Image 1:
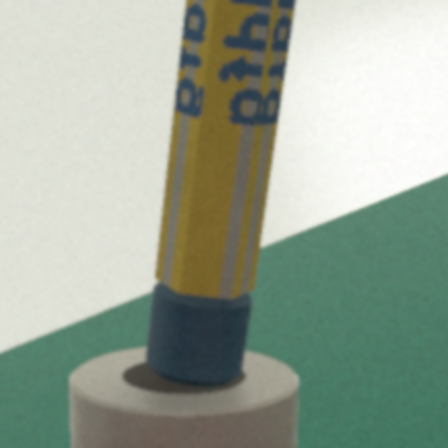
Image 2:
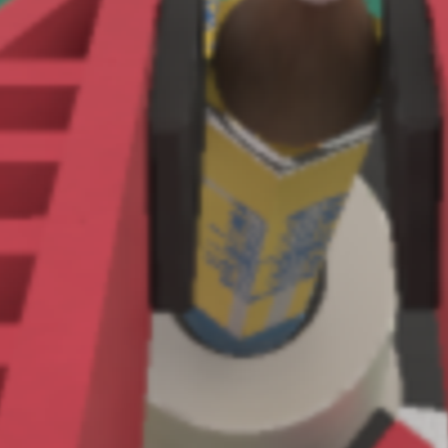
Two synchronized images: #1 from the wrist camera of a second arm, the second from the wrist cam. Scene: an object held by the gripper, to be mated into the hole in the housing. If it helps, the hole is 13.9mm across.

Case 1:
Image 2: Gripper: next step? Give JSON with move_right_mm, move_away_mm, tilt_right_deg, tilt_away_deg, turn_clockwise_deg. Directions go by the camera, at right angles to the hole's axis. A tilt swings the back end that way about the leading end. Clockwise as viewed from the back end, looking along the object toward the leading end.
{"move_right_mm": 0.1, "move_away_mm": 1.6, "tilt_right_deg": -3, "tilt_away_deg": 7, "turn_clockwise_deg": 0}
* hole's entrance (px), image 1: (183, 375)
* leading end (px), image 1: (192, 372)
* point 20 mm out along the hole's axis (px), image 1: (184, 195)
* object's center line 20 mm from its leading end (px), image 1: (216, 193)
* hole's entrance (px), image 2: (244, 273)
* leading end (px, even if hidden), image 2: (244, 290)
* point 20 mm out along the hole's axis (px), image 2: (238, 199)
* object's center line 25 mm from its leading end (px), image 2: (256, 235)
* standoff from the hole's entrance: 0.7 mm
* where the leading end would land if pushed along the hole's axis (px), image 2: (244, 292)
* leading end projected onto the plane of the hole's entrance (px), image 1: (192, 378)

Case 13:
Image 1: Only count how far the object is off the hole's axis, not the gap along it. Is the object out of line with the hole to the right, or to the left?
right

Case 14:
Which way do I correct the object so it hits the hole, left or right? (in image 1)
left
